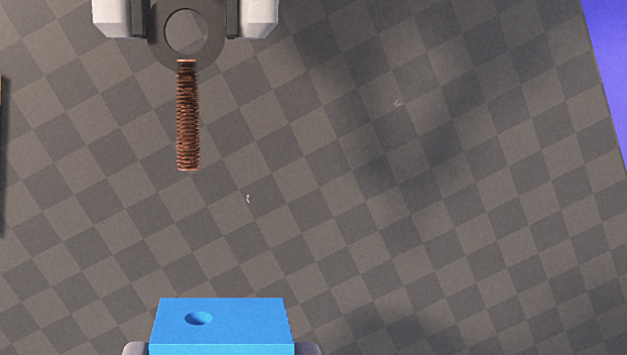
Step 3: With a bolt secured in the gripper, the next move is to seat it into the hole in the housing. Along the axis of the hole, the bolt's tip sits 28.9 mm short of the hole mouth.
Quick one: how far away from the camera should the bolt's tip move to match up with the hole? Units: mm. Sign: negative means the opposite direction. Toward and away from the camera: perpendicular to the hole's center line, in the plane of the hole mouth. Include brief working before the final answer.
Tip at [188, 168], hole at [198, 318]
Gap along the axis ≈ 28.9 mm
Pushed straight in, it lands at [191, 325]
Its miss has a component of 7.2 px toward the camera
Scale that way ≈ 2.7 px/mm
Offset = 7.2 / 2.7 = 2.7 mm
Final answer: 2.7
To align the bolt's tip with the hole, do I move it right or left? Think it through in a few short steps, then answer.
Tip at [188, 168], hole at [198, 318]
Gap along the axis ≈ 28.9 mm
Pushed straight in, it lands at [191, 325]
Its miss has a component of 6.9 px left
Scale that way ≈ 5.46 px/mm
Offset = 6.9 / 5.46 = 1.3 mm
Final answer: Right
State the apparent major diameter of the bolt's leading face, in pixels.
24 px
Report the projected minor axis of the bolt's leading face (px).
5 px
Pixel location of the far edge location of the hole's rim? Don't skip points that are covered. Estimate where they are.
[198, 311]
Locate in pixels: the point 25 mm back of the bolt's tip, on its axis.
[185, 7]
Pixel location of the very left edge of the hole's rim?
[184, 318]
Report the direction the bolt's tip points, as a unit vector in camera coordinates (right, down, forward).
[0.00, 0.96, 0.28]
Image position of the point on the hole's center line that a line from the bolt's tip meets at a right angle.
[196, 165]
